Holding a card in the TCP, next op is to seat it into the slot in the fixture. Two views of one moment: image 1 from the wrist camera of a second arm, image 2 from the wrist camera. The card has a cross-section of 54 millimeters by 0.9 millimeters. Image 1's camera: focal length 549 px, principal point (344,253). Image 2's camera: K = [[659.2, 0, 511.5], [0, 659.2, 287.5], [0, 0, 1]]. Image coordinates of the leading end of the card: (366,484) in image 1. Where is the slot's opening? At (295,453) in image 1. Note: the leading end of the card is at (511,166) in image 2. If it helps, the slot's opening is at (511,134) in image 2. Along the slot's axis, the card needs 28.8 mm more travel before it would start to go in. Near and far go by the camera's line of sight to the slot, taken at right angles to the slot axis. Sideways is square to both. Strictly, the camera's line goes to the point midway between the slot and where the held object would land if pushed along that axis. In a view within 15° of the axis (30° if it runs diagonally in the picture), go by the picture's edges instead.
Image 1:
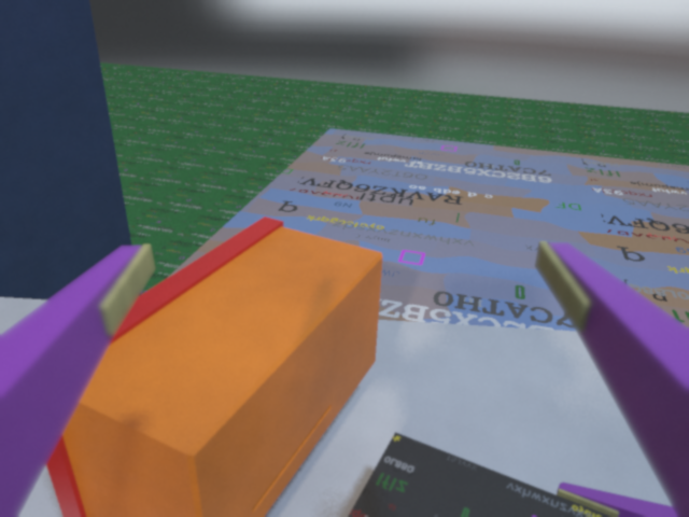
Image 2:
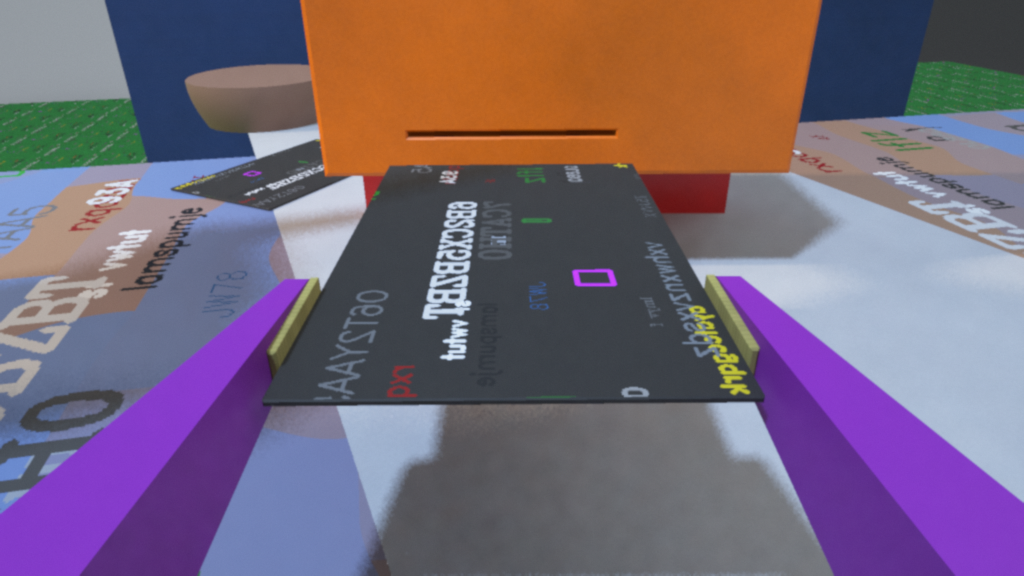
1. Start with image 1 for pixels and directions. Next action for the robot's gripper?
It's lined up and straight, so slide it straight in.
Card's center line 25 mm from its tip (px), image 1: (433,514)
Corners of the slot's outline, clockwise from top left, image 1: (329,406), (329,409), (254,510), (254,507)
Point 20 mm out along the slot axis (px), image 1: (343,474)
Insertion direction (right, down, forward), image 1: [-0.89, -0.24, 0.39]
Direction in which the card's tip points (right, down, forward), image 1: [-0.89, -0.24, 0.38]
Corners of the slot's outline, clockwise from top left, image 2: (410,131), (613,130), (612,136), (410,137)
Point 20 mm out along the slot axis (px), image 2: (511,155)
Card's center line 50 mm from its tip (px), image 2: (512,260)
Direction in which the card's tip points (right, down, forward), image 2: [0.00, -0.46, 0.89]
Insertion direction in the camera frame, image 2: [0.00, -0.46, 0.89]
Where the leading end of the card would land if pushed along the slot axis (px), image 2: (511,133)
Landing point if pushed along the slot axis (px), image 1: (295,453)
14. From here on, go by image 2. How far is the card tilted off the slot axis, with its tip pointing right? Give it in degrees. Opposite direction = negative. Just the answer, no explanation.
0
